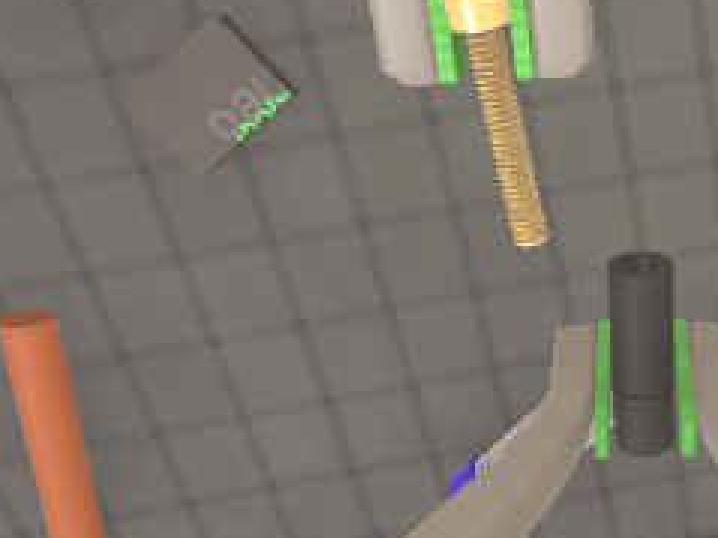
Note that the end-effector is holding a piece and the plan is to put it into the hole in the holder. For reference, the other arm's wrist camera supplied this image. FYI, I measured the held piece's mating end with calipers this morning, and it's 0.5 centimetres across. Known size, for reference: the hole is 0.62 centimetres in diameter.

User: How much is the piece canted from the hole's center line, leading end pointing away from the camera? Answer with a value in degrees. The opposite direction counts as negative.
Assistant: 5

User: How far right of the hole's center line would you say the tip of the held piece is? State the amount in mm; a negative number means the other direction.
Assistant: -16.4

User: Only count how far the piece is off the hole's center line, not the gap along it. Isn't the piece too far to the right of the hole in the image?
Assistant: No

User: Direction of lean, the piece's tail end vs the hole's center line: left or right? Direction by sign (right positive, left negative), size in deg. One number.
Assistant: -7

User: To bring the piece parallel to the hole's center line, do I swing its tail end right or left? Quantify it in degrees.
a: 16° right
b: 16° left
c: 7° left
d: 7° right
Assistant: d

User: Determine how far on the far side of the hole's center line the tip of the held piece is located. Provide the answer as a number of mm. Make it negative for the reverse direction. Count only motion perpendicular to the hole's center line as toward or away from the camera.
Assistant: -13.7

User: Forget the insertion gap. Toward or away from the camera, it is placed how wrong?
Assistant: Too much toward the camera

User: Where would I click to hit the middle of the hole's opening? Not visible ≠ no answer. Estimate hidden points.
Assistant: (640, 263)

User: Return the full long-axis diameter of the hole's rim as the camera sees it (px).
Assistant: 37 px

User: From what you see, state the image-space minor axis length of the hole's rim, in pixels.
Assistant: 14 px

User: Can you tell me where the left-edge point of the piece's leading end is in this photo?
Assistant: (514, 242)

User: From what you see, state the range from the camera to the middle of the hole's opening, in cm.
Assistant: 13.7 cm

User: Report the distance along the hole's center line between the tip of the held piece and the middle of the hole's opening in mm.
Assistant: 9.7 mm

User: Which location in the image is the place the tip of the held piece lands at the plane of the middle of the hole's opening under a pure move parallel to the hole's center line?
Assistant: (536, 302)
